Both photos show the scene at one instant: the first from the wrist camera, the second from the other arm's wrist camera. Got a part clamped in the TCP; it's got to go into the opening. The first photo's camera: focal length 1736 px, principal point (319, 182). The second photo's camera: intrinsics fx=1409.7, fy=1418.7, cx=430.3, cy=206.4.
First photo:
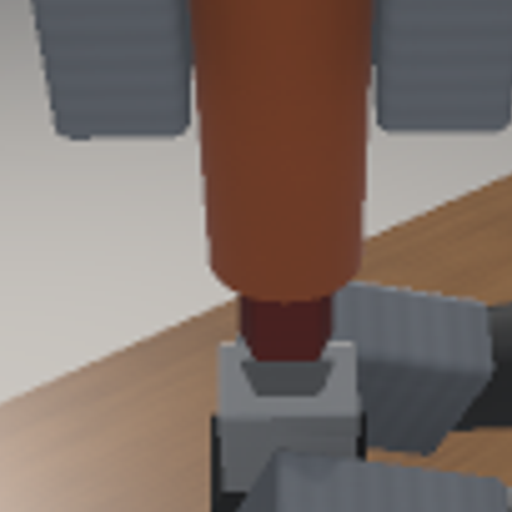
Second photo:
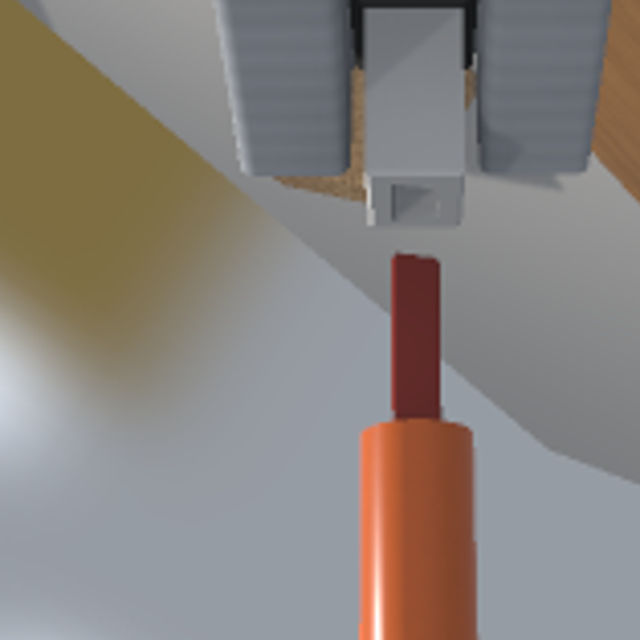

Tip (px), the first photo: (287, 345)
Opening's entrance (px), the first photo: (287, 377)
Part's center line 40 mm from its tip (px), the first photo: (282, 70)
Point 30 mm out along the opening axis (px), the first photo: (284, 194)
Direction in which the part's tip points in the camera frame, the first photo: [-0.01, 0.61, 0.80]
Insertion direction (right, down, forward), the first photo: [-0.01, 0.61, 0.80]
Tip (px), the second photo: (415, 268)
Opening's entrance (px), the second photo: (415, 203)
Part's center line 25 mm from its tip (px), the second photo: (418, 564)
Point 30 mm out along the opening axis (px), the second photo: (418, 551)
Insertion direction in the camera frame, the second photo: [-0.01, -0.94, 0.34]
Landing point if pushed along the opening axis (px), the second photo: (415, 203)
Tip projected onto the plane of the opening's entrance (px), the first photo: (287, 377)
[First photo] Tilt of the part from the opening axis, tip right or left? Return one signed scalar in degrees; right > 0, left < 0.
0
